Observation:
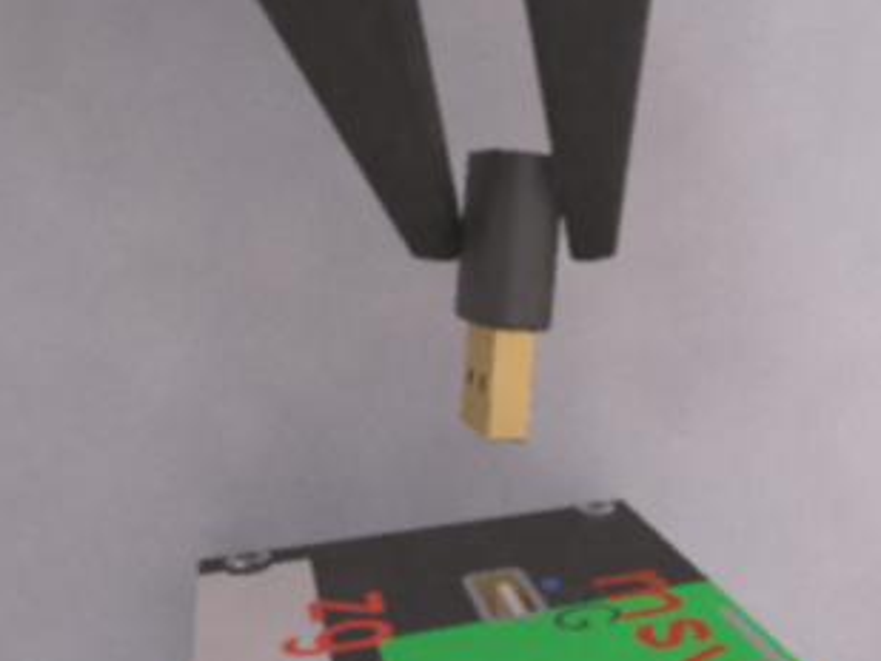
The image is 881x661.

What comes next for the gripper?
Swing the held flash drive's back end 7° left and 5° to the near side, pivoting on its tip. Turn it 3° clockwise, as seen from its back end. Shift the held flash drive 2 mm to the near side. Then push it straight in.
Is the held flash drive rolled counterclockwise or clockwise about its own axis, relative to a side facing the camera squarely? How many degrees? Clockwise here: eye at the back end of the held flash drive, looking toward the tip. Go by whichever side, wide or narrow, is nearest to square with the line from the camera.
16° counterclockwise
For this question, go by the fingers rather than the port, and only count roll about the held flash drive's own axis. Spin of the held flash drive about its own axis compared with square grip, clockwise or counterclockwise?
counterclockwise
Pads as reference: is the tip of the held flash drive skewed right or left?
left
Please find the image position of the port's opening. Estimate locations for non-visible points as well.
(503, 594)
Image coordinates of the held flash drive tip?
(492, 430)
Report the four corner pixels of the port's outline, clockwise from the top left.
(470, 578), (513, 571), (539, 611), (493, 619)
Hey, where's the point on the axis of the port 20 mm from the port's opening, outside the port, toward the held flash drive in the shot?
(496, 422)
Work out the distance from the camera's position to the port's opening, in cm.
13.3 cm
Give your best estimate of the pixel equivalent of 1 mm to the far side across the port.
3.5
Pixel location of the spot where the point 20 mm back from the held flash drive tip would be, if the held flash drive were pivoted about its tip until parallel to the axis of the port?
(484, 251)
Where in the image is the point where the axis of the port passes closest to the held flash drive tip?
(496, 435)
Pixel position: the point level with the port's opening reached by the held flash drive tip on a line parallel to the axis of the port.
(499, 587)
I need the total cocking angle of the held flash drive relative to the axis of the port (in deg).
8
